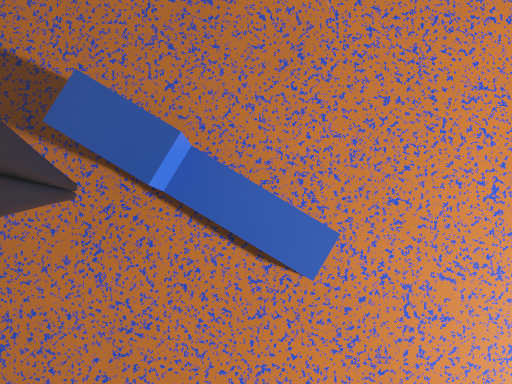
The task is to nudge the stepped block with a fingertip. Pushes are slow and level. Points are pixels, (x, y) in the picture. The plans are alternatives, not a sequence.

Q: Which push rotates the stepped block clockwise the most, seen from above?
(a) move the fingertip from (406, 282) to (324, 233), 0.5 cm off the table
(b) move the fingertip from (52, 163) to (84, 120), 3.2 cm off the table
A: (b)

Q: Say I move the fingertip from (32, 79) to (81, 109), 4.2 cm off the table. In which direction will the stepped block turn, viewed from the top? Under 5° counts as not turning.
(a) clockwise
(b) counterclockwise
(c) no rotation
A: c

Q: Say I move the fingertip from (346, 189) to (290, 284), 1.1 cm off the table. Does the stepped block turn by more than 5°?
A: Yes.

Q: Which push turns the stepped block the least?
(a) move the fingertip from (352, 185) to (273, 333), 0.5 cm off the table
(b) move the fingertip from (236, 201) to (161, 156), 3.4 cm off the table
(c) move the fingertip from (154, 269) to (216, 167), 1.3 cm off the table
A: (b)

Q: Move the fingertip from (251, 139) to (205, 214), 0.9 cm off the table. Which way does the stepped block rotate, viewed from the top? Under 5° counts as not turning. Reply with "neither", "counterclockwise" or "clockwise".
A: clockwise
